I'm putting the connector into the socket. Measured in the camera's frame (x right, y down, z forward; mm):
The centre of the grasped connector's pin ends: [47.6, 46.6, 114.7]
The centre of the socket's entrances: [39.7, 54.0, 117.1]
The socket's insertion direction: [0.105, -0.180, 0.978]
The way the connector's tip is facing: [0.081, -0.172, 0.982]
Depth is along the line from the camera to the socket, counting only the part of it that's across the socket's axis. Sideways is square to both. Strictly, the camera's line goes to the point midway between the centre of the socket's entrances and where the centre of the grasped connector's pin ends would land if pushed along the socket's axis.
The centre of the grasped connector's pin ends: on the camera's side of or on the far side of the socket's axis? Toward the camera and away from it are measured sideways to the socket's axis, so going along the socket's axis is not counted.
Camera's side

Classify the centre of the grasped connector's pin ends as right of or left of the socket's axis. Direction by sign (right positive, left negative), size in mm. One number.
10.4

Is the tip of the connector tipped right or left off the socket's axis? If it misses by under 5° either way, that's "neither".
neither
